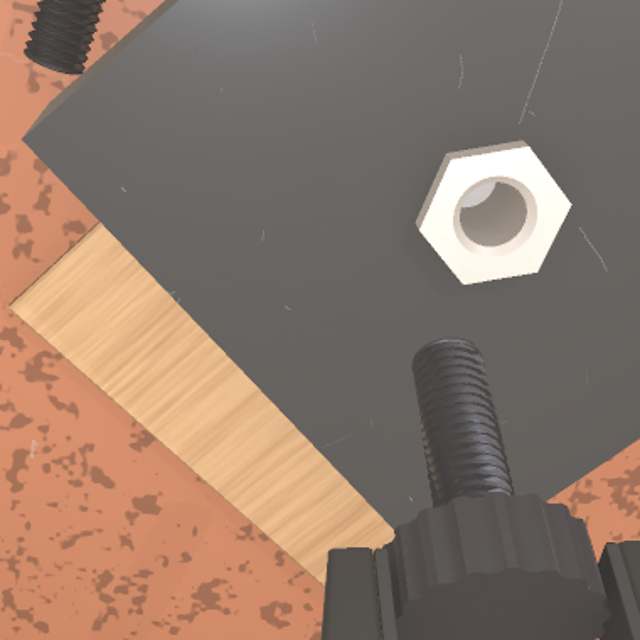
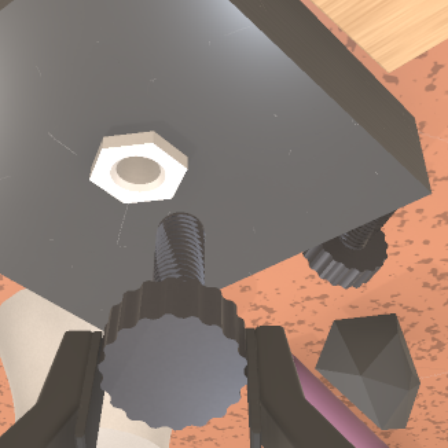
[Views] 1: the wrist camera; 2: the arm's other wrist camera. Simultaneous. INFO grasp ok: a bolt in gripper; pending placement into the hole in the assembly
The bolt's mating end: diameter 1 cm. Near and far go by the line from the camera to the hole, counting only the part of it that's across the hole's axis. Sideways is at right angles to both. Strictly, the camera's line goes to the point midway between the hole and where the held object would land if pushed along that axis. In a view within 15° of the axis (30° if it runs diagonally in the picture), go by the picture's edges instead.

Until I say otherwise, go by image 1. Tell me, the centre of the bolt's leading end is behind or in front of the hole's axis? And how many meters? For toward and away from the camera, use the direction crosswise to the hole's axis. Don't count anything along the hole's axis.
Behind, 0.004 m
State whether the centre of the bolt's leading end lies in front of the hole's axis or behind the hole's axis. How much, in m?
Behind, 0.004 m
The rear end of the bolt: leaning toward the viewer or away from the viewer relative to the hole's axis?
Away
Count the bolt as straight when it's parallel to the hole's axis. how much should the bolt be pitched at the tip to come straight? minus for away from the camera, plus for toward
-17°
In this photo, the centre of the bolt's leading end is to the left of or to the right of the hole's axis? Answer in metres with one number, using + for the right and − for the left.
-0.016
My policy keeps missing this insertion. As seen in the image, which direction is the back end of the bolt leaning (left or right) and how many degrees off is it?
Left, 11 degrees
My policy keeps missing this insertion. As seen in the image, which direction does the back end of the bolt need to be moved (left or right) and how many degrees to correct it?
Right, 11 degrees
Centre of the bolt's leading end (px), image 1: (446, 361)
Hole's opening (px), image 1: (495, 217)
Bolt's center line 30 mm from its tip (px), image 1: (483, 549)
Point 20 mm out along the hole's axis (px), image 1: (529, 263)
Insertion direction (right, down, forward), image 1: [-0.05, -0.40, 0.91]
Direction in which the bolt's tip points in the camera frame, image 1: [-0.03, -0.69, 0.72]
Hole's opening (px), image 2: (138, 174)
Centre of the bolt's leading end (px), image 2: (180, 231)
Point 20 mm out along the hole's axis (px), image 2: (131, 245)
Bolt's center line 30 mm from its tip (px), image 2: (175, 331)
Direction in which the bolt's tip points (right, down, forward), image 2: [0.00, -0.40, 0.92]
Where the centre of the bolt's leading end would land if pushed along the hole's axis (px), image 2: (184, 140)
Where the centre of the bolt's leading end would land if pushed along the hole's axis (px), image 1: (417, 291)
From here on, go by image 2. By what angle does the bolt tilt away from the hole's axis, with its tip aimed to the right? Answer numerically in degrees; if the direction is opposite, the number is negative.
+1
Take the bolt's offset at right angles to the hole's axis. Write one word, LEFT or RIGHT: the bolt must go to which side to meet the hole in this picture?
LEFT
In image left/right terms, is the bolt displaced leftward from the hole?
No
